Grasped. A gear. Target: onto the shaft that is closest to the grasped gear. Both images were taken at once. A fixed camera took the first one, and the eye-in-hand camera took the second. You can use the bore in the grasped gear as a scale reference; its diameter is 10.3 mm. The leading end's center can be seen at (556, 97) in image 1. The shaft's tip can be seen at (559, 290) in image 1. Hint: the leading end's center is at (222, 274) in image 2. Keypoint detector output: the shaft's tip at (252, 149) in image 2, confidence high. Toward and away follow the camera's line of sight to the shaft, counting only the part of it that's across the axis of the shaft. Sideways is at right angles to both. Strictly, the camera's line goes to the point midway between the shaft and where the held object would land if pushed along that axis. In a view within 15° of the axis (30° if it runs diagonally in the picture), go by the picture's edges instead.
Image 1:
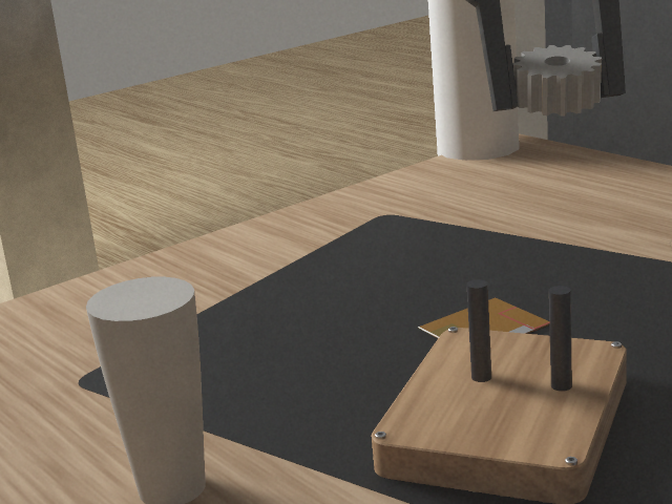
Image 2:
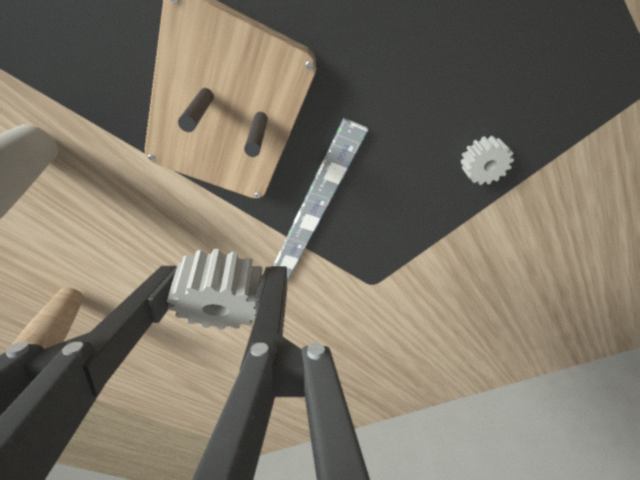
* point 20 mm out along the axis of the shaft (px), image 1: (558, 249)
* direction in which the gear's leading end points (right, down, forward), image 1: [0.09, 0.85, 0.51]
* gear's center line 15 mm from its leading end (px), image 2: (216, 307)
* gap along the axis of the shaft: 92 mm
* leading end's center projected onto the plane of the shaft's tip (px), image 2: (251, 166)
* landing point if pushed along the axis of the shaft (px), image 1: (560, 300)
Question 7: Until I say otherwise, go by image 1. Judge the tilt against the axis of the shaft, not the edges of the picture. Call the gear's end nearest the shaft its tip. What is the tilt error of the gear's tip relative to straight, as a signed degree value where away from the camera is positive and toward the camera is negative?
+10°
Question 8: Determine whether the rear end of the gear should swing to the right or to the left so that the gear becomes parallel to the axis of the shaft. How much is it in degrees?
left, 2°
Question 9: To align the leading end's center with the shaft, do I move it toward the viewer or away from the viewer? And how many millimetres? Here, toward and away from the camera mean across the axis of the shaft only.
away, 11 mm
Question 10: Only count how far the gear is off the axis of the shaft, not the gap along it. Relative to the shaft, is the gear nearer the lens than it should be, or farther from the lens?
Nearer
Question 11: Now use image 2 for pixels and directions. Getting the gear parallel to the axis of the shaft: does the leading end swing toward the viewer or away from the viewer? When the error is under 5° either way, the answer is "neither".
away
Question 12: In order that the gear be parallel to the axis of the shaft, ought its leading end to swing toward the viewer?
no
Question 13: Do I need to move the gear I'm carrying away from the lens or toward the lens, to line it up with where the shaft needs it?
I need to move it toward the lens.
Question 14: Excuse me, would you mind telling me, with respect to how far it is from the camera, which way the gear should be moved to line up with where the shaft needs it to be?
Nearer the camera
